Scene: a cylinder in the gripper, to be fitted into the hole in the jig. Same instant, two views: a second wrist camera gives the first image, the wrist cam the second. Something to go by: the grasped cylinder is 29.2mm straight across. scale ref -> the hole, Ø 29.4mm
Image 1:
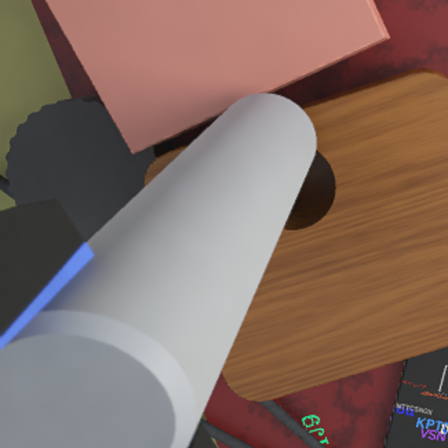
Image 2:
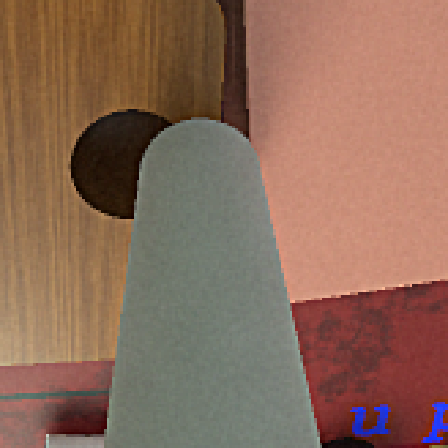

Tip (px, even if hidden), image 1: [269, 138]
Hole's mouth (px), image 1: [289, 185]
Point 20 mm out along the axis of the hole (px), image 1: [275, 202]
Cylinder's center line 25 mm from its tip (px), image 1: [249, 167]
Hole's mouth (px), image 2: [130, 166]
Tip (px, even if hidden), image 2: [200, 172]
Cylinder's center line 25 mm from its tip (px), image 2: [202, 219]
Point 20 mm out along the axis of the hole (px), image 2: [138, 204]
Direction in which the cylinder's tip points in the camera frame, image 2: [0.00, -0.44, 0.90]
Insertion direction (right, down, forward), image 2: [-0.15, -0.47, 0.87]
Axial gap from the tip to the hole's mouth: 3.8 mm
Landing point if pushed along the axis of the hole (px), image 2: [197, 166]
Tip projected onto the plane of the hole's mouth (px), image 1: [272, 136]
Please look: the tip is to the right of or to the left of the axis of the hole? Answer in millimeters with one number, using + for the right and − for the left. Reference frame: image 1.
-4.6
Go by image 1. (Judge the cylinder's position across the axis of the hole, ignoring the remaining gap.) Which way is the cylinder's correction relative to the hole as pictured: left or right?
Right
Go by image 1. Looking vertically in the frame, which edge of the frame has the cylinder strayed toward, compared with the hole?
The top edge
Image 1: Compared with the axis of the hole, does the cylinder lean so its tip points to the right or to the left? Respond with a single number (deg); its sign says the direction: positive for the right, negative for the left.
-1
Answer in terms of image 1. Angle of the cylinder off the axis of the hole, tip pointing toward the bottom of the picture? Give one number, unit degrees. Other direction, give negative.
-9
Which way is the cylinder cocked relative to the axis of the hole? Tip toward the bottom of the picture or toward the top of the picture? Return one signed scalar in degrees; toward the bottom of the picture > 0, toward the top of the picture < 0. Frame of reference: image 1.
-9
